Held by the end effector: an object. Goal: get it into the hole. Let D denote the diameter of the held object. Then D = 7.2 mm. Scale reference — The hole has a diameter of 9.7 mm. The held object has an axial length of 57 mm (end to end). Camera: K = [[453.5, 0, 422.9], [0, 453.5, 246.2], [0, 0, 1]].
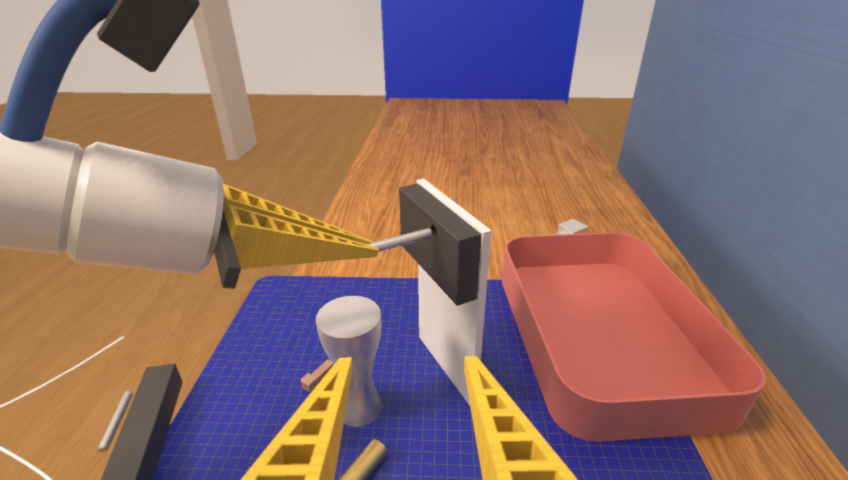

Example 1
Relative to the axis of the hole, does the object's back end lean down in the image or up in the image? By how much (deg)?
0 degrees
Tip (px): (430, 232)
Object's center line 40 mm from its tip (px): (378, 246)
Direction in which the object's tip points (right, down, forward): [0.89, -0.25, 0.38]
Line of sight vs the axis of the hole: 65 degrees
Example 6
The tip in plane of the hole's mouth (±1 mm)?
No
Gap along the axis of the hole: 3 mm
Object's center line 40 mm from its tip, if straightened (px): (378, 246)
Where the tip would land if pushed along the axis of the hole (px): (433, 231)
